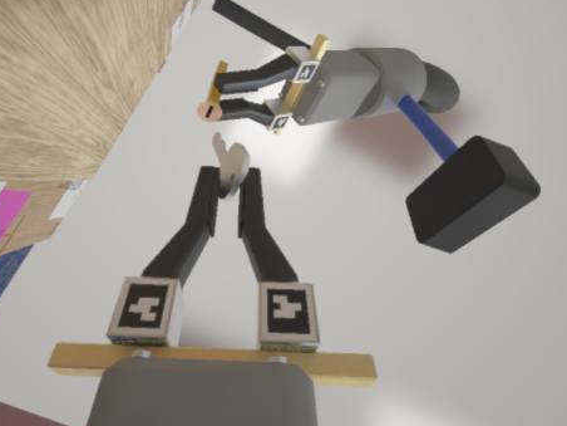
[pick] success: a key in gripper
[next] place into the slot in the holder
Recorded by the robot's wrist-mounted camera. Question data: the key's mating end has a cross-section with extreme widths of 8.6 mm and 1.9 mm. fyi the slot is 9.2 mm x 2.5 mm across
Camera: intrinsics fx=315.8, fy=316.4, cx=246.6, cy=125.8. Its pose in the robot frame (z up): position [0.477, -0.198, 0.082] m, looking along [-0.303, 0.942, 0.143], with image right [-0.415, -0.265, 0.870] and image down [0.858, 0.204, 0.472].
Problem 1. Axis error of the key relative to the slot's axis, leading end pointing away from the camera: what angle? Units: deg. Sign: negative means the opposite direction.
+18
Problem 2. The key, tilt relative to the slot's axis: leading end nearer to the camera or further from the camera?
Further
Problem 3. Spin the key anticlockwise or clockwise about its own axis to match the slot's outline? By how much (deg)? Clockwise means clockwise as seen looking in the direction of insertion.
Anticlockwise, 5°
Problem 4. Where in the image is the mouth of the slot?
(209, 111)
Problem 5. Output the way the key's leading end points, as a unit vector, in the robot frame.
[-0.47, 0.85, -0.26]
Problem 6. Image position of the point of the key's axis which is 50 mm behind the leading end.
(234, 177)
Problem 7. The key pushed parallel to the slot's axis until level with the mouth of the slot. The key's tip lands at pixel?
(217, 127)
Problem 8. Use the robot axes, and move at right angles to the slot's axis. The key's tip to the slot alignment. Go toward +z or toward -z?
-z
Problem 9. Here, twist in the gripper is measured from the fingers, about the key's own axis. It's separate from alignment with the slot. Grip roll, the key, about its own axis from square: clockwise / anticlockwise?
Clockwise
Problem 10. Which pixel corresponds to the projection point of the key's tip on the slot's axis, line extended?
(207, 119)
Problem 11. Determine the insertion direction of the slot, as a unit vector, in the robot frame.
[-0.76, 0.64, -0.11]
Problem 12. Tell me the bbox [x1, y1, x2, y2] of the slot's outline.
[204, 105, 214, 118]
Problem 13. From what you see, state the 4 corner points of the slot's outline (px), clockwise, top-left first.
(210, 105), (214, 106), (208, 118), (204, 117)
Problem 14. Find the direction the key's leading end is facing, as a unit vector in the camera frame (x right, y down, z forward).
[-0.26, -0.35, 0.90]
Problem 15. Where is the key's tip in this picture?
(215, 135)
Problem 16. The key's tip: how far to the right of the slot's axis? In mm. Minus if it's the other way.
+6.8
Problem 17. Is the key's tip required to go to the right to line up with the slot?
No
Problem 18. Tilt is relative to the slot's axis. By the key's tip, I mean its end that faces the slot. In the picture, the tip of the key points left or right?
left
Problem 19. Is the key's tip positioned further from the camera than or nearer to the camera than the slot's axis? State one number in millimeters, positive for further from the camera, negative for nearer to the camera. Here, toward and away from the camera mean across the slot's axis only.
+9.8
